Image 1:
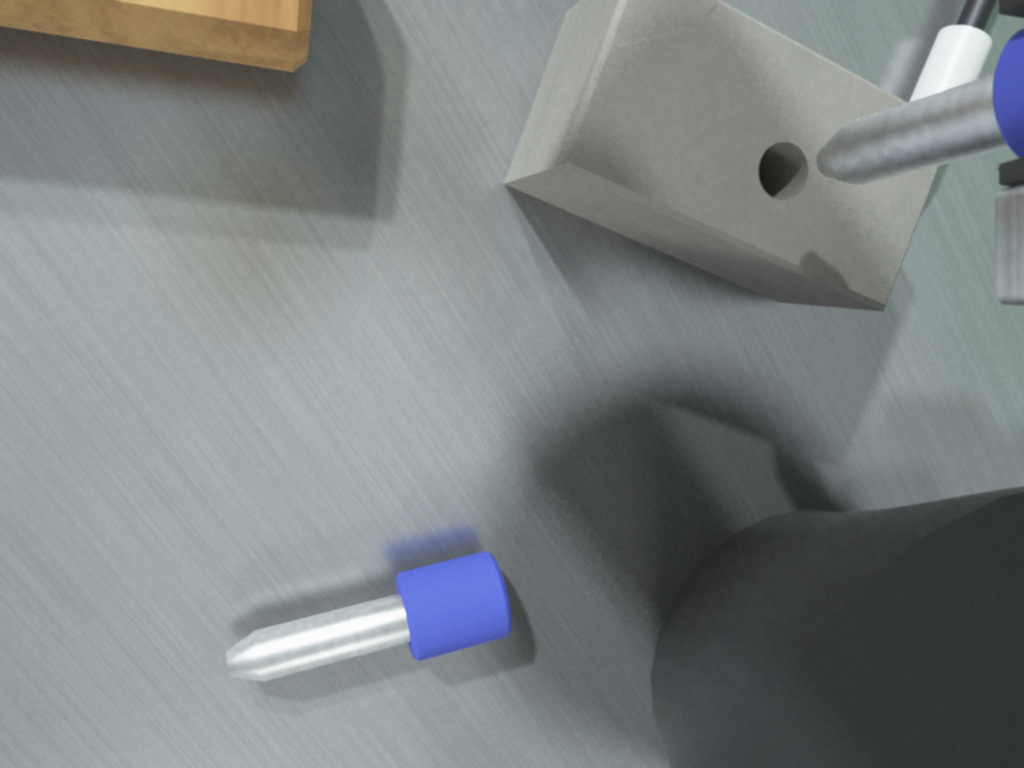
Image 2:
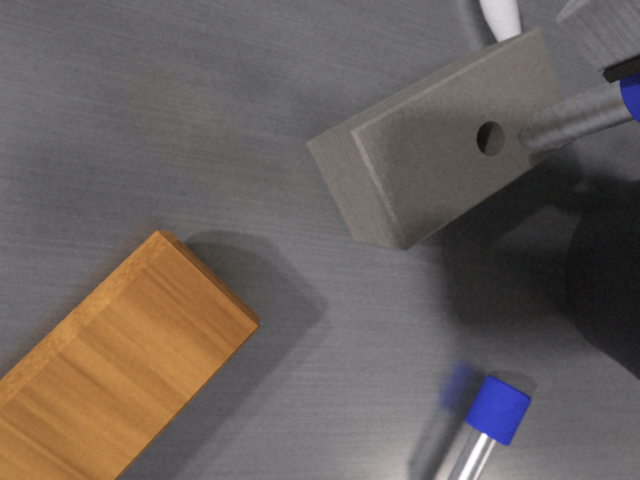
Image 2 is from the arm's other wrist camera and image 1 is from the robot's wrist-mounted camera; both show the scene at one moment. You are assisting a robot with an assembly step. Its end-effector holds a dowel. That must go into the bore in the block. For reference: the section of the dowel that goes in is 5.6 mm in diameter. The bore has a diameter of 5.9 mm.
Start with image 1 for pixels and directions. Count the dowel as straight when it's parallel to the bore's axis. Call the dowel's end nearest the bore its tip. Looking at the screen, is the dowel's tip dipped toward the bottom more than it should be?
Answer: Yes
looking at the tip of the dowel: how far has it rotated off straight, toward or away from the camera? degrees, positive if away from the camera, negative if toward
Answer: -10°
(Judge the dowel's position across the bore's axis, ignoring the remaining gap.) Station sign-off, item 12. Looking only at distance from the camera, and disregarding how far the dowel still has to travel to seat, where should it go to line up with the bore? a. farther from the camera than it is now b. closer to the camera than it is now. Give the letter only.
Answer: a
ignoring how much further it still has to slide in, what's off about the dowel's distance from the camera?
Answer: it's too close
